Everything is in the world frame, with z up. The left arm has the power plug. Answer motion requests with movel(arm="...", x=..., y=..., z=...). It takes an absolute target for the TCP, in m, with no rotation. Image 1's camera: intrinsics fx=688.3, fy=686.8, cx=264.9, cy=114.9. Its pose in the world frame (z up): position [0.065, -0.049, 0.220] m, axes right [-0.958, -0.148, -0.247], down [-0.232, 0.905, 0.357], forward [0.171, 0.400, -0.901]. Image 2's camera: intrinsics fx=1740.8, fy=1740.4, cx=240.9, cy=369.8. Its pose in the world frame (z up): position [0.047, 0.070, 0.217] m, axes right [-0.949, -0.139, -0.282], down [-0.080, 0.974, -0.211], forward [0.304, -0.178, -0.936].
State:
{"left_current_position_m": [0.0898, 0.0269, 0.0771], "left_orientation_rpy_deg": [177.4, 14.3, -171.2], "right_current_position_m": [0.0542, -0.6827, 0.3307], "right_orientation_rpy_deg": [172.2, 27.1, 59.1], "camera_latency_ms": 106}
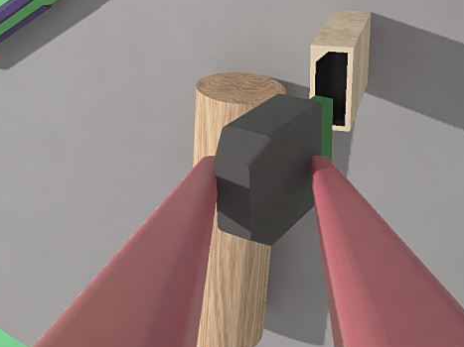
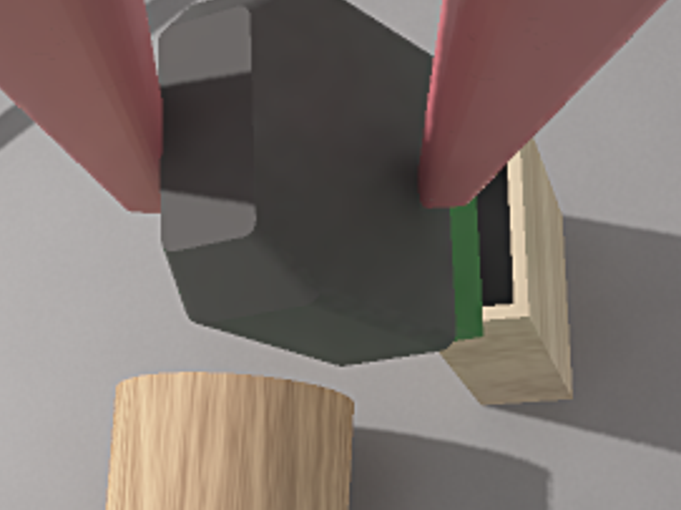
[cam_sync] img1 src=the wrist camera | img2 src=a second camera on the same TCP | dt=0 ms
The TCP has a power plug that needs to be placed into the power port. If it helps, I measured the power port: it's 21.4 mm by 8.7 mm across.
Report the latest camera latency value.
106 ms

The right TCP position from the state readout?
[0.0542, -0.6827, 0.3307]

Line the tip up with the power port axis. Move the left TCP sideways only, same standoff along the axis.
movel(arm="left", x=0.0903, y=0.0196, z=0.0771)
